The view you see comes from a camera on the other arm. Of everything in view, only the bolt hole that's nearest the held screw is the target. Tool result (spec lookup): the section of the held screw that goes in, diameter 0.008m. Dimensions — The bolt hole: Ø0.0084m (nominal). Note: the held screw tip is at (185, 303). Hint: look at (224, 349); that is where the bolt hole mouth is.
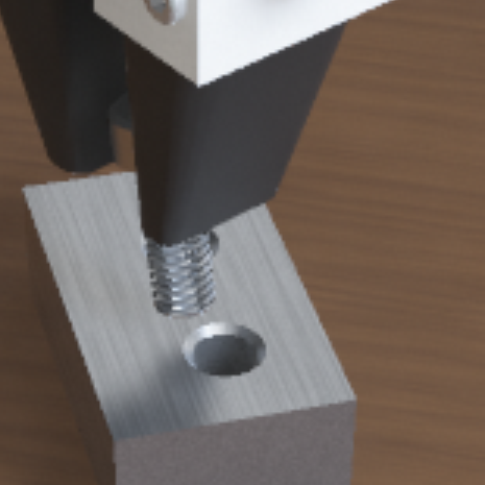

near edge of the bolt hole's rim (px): (224, 371)
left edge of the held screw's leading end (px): (154, 306)
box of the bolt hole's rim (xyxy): [191, 328, 258, 371]
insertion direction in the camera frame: [-0.04, 0.63, 0.78]
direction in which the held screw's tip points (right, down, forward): [0.07, 0.75, 0.66]
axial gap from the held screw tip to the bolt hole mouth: 5.4 mm
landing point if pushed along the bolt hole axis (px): (185, 338)
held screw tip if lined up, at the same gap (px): (224, 314)

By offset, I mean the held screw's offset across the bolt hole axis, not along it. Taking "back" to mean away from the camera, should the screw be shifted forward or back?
forward

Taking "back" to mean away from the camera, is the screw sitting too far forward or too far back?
too far back

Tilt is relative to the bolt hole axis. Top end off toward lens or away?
away

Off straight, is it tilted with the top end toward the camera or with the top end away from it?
Top away

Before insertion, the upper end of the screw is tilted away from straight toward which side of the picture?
Left
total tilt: 11°
